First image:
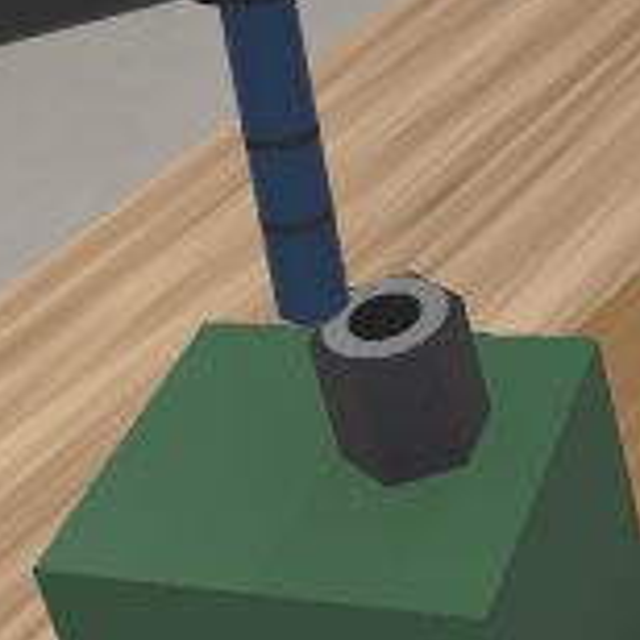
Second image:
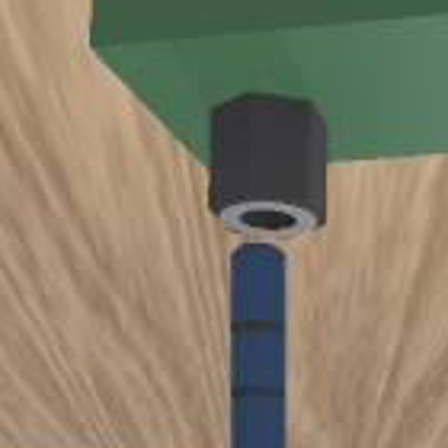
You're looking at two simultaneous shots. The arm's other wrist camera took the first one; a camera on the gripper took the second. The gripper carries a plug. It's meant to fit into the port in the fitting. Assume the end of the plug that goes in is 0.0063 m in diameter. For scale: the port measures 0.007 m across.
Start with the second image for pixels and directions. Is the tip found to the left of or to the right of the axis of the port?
left

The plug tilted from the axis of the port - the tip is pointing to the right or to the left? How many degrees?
1° left

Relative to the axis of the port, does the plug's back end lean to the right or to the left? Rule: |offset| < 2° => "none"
none

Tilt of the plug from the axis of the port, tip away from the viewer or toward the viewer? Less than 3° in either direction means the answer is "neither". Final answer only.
toward

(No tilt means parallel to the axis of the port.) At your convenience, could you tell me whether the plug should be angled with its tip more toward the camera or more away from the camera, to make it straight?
Away

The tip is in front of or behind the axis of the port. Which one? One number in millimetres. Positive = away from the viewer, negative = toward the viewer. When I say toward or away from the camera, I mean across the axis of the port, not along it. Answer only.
-8.3

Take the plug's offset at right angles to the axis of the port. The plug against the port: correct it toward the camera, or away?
away
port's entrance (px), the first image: (384, 316)
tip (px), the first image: (315, 314)
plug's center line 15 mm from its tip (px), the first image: (285, 152)
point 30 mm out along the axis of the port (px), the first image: (303, 21)
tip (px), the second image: (258, 246)
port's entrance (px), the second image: (268, 219)
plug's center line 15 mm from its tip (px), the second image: (258, 377)
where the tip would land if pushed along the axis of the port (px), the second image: (259, 193)
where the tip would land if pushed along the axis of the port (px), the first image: (333, 374)

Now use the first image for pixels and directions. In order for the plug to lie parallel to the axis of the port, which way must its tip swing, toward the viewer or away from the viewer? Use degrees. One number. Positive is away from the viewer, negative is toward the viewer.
5

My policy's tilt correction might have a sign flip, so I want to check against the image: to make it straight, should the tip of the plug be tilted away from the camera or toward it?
The tip should be tilted away from the camera.
